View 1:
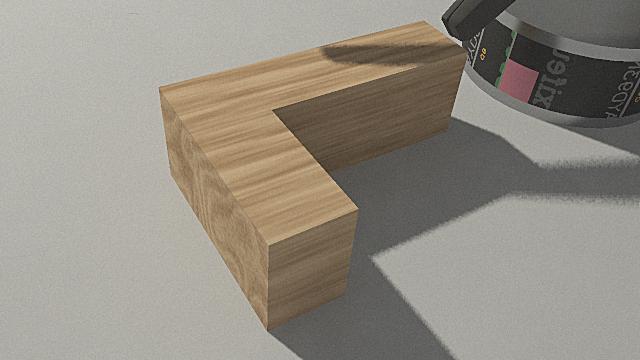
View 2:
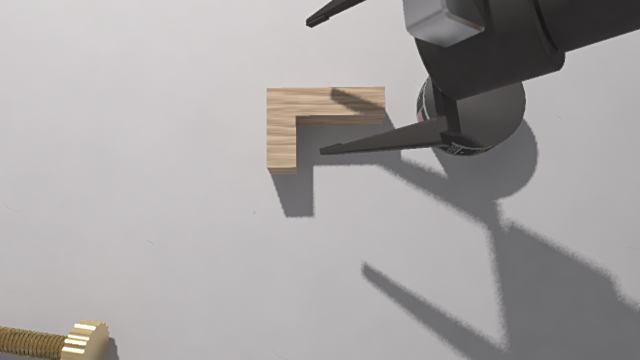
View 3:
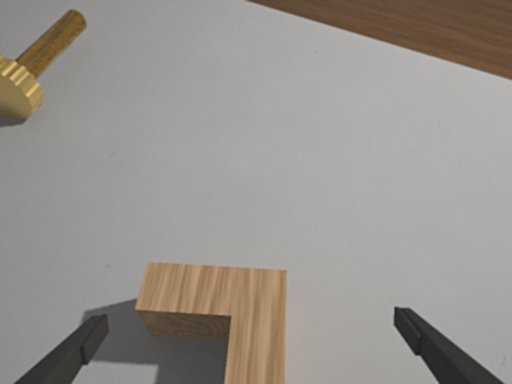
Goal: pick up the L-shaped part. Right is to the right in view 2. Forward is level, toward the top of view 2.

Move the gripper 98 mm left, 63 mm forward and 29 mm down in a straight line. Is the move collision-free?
Yes
